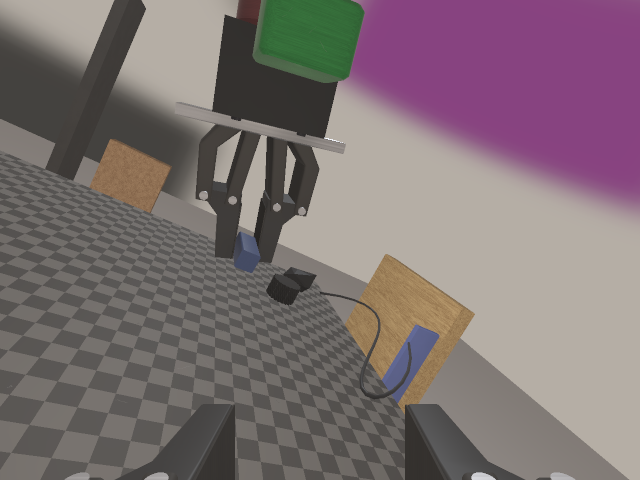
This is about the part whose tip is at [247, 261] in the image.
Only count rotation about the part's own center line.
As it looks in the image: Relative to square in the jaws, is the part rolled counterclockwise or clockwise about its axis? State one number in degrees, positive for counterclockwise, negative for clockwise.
-16.9

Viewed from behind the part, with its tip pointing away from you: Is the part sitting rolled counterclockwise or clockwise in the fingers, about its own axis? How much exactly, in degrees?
16.9 degrees counterclockwise
